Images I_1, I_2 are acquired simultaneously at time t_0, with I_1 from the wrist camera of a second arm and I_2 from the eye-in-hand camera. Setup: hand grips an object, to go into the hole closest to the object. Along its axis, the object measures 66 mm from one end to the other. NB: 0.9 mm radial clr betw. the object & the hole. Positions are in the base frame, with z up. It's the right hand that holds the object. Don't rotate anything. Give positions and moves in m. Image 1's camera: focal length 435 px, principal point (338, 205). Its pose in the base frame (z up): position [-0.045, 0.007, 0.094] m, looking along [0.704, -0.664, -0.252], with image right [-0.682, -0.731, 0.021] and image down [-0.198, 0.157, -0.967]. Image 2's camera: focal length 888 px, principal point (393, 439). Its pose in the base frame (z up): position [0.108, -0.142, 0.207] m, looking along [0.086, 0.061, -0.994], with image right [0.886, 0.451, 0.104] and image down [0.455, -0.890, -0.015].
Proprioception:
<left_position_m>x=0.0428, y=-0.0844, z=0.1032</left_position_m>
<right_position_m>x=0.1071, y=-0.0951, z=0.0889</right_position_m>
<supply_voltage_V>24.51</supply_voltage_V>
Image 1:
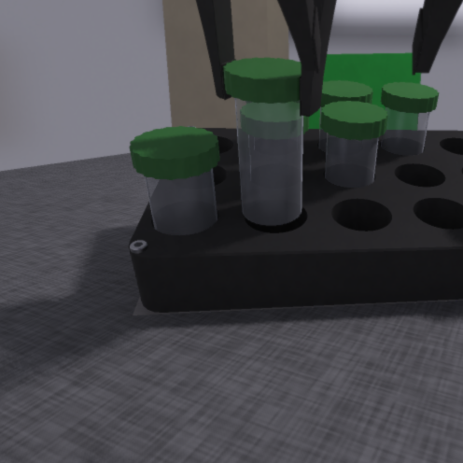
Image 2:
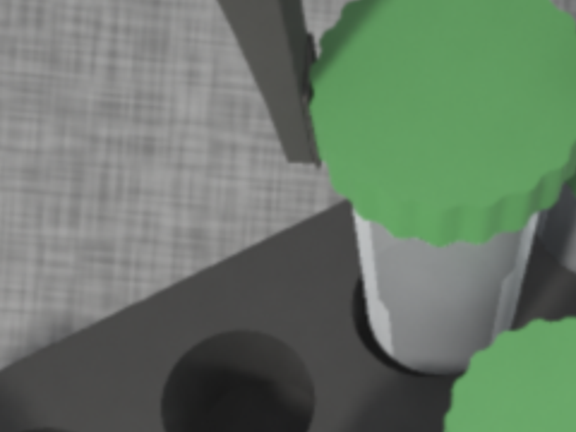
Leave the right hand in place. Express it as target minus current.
x=0.0000, y=0.0000, z=0.0000

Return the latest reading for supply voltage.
24.51 V

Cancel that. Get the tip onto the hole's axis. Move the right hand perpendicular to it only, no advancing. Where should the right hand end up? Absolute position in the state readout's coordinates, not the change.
x=0.1044, y=-0.0954, z=0.0883
